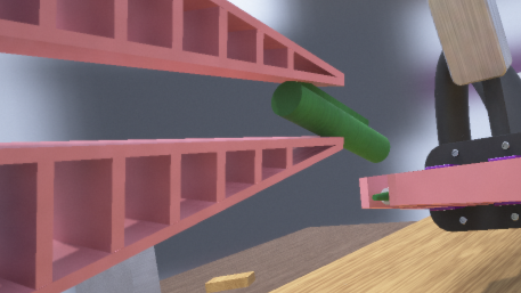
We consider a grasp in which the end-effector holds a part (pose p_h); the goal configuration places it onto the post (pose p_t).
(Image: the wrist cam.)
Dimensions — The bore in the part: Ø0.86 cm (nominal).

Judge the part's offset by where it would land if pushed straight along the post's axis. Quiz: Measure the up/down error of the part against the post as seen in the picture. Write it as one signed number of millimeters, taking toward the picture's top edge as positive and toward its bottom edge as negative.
+19.3 mm

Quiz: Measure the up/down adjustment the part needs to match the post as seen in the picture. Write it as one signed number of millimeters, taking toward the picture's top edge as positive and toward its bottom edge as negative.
-19.3 mm

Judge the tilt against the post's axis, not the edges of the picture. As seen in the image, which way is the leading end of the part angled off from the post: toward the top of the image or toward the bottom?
bottom

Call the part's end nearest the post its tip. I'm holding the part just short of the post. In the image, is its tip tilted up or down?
Down

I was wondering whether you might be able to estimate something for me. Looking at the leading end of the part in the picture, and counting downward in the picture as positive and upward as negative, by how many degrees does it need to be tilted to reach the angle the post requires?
-13°

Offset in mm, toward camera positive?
2.5 mm

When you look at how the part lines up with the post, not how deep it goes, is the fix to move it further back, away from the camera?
Yes

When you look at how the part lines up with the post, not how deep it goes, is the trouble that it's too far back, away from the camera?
No
